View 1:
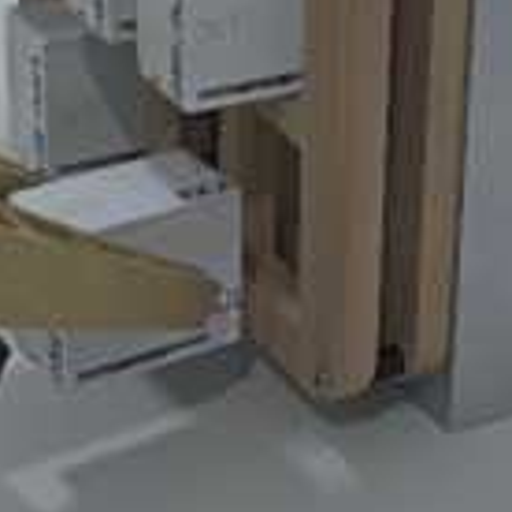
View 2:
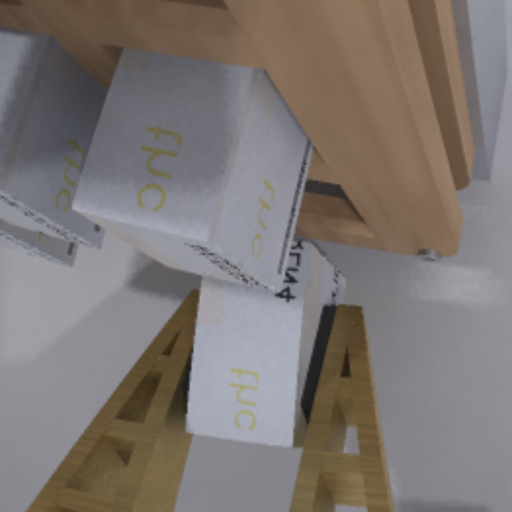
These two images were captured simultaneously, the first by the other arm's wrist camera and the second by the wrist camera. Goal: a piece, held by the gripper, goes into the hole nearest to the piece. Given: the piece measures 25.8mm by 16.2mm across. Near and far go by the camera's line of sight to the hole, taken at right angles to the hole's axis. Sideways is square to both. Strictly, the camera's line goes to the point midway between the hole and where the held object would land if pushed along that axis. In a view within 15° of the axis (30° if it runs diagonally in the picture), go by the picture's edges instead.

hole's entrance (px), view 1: [267, 211]
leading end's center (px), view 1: [213, 243]
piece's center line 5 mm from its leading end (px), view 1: [184, 251]
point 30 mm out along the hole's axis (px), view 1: [85, 253]
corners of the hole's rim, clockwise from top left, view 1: [243, 111], [295, 155], [292, 310], [242, 262]
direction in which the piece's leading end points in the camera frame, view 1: [0.77, -0.25, 0.58]
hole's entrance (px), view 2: [298, 203]
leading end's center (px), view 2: [282, 257]
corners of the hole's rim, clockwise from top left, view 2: [223, 167], [329, 186], [364, 233], [273, 217]
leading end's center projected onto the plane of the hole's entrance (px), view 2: [292, 209]
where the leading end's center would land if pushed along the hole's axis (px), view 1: [260, 232]

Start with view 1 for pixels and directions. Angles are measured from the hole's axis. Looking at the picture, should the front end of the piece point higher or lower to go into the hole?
lower

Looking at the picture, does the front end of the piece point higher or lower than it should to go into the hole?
higher

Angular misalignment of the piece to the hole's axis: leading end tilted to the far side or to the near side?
far side

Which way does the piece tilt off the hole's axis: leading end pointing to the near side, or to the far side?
far side

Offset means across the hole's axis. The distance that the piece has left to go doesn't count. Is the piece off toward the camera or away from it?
away

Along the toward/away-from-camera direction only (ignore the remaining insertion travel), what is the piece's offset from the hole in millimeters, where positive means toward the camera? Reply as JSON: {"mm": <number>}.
{"mm": -5}

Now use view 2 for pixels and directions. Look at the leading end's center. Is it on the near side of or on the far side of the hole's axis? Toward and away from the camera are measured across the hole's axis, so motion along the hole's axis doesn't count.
far side

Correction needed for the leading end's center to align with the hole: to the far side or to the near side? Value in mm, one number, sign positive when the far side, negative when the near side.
-5
